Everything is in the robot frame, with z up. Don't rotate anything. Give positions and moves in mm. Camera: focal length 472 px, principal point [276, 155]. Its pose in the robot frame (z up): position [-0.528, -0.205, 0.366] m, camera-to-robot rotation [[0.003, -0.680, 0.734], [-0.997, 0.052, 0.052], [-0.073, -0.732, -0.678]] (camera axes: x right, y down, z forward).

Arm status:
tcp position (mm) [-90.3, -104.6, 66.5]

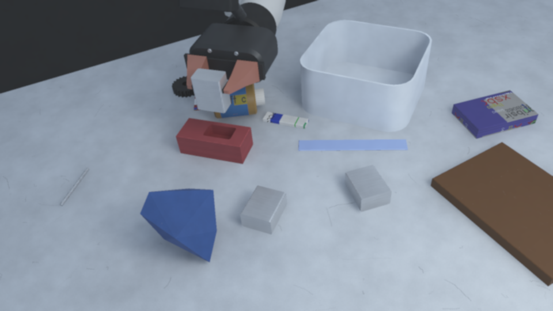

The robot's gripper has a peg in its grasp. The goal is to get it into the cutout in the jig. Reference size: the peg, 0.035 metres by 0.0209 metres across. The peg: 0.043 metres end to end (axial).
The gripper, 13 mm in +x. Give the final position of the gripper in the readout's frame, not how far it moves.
[-77.3, -104.6, 66.5]
